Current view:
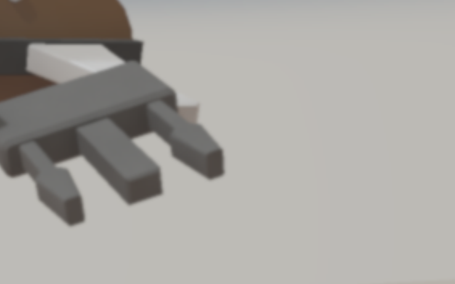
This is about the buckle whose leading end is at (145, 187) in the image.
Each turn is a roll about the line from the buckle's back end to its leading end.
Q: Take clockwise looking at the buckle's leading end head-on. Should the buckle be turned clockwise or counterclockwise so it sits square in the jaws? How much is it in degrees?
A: 18° clockwise
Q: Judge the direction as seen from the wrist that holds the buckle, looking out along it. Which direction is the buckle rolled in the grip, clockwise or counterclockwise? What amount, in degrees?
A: 18° clockwise
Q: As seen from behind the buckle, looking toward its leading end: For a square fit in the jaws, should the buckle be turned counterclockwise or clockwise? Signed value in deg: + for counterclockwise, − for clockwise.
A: 18
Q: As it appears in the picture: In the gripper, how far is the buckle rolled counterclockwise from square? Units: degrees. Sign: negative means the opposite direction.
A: 18
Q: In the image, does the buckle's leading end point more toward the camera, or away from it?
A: toward
